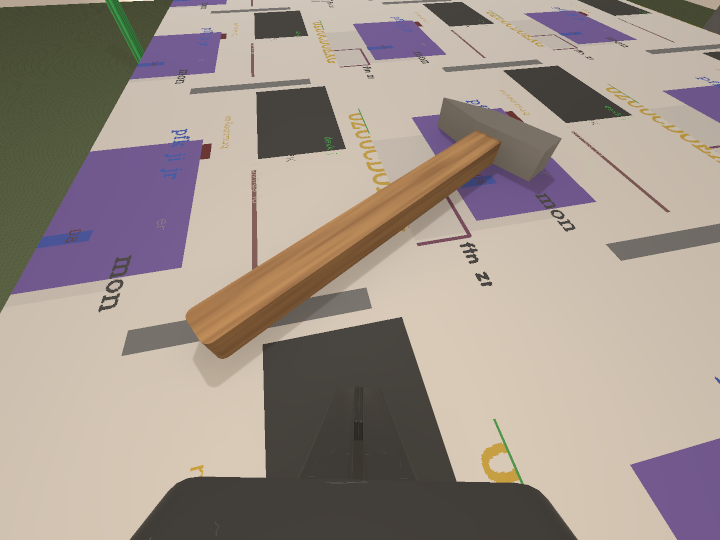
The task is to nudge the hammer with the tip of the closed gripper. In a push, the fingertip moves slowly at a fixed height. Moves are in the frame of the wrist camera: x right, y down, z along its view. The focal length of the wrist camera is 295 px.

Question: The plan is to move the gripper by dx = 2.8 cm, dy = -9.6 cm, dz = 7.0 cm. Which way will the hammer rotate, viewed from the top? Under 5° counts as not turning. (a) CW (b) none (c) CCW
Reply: a
